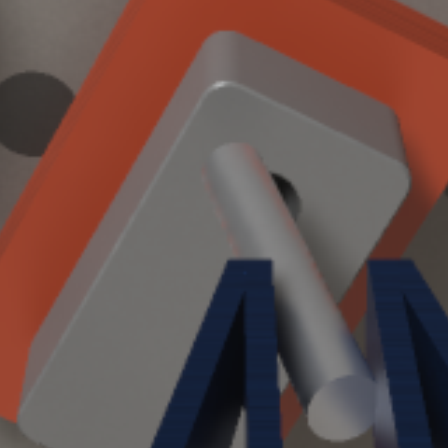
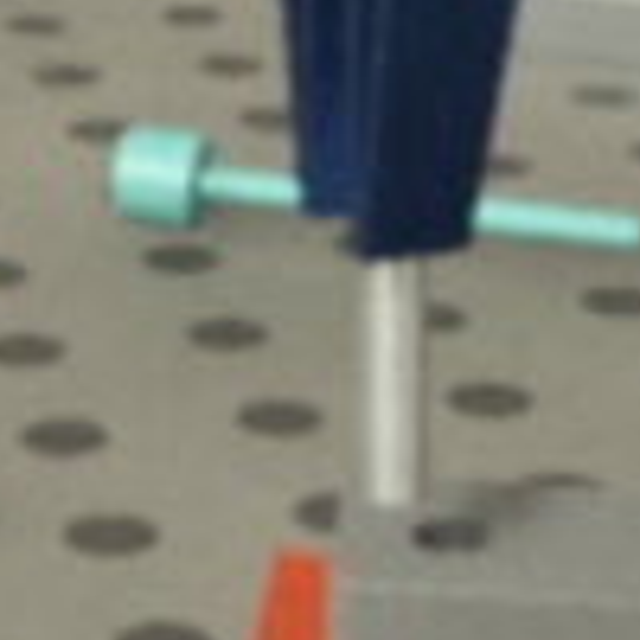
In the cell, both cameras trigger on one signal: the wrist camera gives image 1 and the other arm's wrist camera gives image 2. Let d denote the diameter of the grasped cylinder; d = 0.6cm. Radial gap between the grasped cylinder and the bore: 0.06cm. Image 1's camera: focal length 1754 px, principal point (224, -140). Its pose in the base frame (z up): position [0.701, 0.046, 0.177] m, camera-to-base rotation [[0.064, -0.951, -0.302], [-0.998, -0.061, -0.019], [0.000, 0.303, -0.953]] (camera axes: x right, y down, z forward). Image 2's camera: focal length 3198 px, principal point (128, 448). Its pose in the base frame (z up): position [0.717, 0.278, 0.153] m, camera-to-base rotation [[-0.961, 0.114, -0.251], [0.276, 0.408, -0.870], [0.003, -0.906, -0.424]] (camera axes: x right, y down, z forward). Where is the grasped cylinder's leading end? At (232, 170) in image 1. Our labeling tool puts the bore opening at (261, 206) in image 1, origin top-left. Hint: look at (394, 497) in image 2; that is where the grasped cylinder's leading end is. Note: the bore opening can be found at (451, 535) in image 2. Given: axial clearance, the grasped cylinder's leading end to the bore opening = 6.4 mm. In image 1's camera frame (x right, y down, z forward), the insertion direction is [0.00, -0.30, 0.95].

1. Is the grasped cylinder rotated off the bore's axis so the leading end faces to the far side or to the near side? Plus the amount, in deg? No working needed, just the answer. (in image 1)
near side, 4°
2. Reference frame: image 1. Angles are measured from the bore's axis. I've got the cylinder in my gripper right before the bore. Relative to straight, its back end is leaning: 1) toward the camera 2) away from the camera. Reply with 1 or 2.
2
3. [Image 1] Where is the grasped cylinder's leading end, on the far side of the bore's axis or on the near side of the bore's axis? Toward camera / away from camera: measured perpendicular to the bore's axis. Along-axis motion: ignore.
near side
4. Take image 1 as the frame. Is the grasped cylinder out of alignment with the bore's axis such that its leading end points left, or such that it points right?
left
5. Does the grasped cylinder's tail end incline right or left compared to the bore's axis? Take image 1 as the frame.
right
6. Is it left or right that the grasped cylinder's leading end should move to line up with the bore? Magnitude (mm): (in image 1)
right, 2.7 mm
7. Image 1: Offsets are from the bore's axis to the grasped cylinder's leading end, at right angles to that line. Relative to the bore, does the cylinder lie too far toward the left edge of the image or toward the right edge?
It lies too far toward the left edge.
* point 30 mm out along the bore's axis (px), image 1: (269, 386)
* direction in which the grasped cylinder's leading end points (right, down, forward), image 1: [-0.24, -0.36, 0.90]
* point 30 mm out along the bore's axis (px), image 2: (467, 226)
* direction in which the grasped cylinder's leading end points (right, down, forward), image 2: [0.01, 0.98, 0.18]
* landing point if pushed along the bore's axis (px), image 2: (391, 561)
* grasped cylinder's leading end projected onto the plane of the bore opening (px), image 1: (232, 139)
